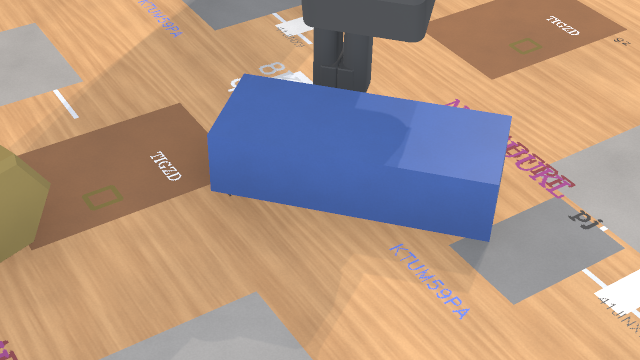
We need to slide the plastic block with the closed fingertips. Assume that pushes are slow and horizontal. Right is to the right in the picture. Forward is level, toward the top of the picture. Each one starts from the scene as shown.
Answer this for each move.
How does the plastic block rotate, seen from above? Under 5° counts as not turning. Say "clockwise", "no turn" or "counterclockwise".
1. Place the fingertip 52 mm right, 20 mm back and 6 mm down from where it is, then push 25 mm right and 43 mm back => clockwise
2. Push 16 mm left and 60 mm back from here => counterclockwise
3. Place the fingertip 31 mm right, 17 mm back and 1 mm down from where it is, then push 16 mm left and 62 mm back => clockwise
